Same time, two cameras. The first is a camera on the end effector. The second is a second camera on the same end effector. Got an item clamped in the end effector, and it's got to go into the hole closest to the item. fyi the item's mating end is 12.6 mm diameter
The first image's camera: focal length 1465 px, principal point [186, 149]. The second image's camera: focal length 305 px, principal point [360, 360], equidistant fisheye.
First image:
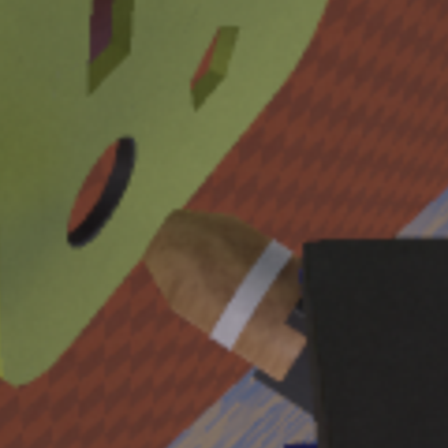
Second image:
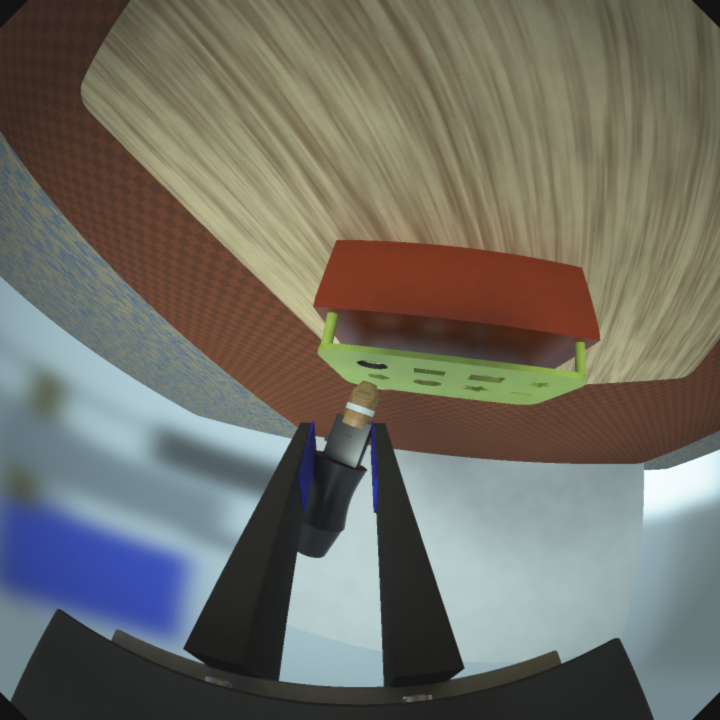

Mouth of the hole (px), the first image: [102, 192]
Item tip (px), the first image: [159, 233]
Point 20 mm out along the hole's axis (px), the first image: [254, 272]
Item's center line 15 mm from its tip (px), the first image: [272, 308]
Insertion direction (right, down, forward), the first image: [-0.85, -0.43, 0.30]
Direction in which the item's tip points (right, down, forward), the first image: [-0.83, -0.54, 0.14]
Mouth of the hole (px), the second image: [372, 365]
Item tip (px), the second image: [369, 383]
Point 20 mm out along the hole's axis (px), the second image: [365, 408]
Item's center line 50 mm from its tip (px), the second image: [331, 488]
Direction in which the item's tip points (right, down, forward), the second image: [0.34, -0.92, 0.17]
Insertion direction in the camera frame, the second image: [0.17, -0.96, 0.24]
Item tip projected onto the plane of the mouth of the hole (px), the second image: [372, 364]
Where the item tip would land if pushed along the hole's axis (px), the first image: [94, 199]

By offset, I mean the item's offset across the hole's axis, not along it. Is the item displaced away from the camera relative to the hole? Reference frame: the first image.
No

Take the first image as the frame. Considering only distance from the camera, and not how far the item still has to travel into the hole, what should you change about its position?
Move it farther from the camera

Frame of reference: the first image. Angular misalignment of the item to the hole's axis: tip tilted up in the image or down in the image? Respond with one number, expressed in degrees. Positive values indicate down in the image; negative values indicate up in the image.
-5

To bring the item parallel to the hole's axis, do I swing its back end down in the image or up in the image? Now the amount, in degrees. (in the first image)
Up, 5°

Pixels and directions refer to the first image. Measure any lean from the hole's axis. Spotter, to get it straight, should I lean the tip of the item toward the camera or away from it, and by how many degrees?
Away from the camera, 9°

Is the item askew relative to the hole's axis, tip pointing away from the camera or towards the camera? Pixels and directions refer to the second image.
Towards

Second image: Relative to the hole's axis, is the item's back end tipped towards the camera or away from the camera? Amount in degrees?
Away, 3°

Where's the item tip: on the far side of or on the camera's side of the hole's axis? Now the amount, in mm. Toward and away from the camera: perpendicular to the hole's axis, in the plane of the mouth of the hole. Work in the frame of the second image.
Camera's side, 1.8 mm

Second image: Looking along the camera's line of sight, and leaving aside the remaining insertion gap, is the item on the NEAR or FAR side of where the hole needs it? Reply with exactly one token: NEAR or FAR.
NEAR
